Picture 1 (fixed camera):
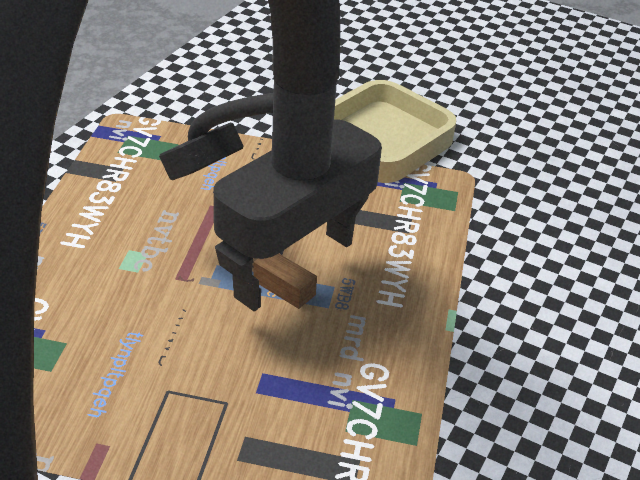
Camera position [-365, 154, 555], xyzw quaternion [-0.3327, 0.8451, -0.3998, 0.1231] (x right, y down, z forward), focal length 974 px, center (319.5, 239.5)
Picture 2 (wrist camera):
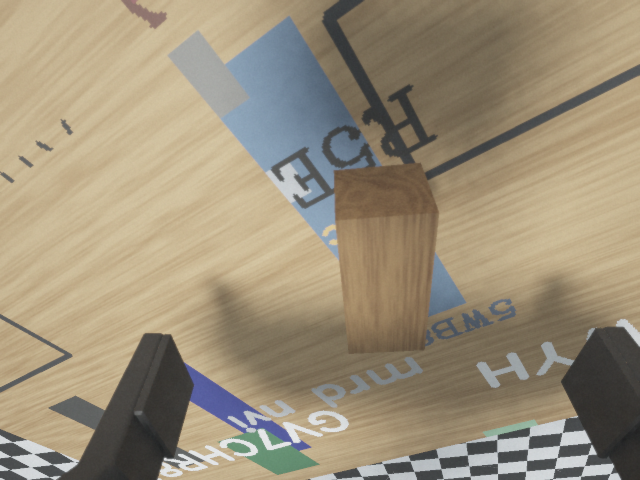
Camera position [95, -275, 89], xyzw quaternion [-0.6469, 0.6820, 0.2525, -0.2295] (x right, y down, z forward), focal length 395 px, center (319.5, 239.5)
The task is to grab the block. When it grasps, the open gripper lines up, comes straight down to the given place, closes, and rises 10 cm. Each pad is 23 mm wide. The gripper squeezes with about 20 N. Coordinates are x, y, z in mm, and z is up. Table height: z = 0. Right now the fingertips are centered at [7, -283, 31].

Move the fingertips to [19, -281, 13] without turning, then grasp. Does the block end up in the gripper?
Yes.

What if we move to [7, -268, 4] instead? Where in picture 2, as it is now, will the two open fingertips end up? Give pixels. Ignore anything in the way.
[161, 284] and [481, 279]

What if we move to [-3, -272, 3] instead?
[182, 304] and [485, 299]
